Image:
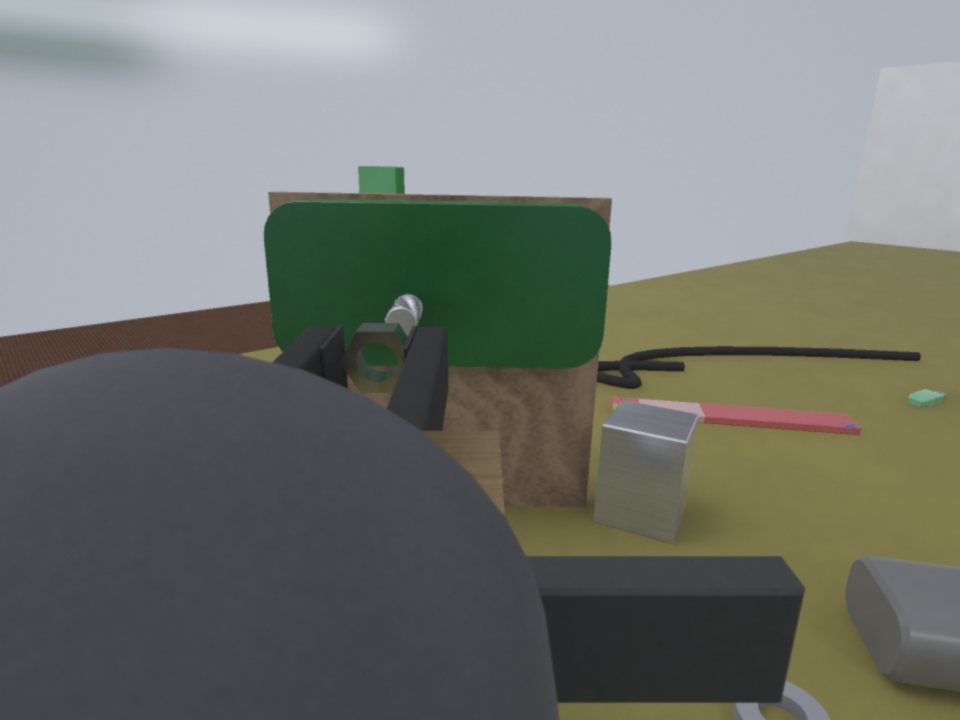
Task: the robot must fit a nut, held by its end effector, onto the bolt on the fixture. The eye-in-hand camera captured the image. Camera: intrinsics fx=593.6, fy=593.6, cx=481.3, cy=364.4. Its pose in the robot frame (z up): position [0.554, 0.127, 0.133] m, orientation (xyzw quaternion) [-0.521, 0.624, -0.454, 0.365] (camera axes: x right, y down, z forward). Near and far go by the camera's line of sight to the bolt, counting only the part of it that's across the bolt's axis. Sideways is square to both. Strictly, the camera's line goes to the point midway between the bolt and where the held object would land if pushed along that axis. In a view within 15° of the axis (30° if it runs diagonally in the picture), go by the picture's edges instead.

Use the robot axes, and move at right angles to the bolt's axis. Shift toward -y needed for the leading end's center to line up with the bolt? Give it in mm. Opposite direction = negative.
0.9
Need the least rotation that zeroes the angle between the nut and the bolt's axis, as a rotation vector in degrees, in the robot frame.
[0, 0, 0]
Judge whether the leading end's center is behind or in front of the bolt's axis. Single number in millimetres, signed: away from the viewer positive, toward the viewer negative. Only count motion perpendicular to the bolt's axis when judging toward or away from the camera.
0.5
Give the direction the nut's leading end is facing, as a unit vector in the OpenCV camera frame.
[0.00, -0.32, 0.95]
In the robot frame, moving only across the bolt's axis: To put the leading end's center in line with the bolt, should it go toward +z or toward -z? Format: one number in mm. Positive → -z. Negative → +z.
0.0
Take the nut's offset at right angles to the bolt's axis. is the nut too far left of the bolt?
yes
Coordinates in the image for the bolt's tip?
(401, 322)
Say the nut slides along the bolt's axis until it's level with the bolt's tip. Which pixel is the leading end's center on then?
(398, 322)
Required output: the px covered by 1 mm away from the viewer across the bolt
3.1
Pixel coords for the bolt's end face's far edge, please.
(394, 335)
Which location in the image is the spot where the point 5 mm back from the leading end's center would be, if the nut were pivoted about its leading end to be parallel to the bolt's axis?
(379, 358)
